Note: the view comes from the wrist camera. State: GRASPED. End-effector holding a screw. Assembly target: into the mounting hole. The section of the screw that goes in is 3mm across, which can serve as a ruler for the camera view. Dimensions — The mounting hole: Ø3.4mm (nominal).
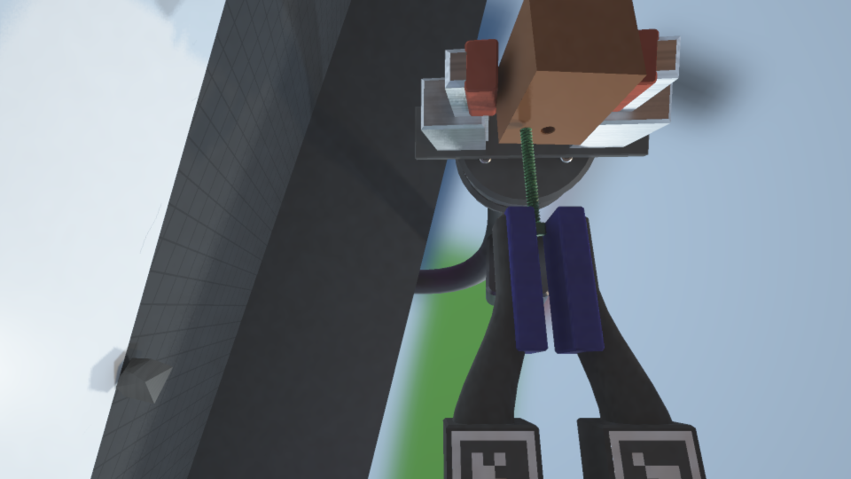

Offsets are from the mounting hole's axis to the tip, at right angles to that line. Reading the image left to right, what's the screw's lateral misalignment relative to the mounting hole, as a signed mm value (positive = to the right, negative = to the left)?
-5.2 mm
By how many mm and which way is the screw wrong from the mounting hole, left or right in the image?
5.2 mm left
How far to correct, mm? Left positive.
-5.2 mm
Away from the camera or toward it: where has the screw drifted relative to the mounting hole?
Toward it
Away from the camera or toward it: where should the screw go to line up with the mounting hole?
Away from it
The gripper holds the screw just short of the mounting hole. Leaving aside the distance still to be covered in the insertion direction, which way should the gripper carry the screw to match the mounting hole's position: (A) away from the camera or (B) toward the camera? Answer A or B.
A
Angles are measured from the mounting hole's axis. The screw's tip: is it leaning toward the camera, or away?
toward
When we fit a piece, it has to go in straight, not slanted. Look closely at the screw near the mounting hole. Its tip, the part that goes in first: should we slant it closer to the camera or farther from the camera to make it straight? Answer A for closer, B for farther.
B
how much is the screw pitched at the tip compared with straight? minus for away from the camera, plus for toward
+10.1°
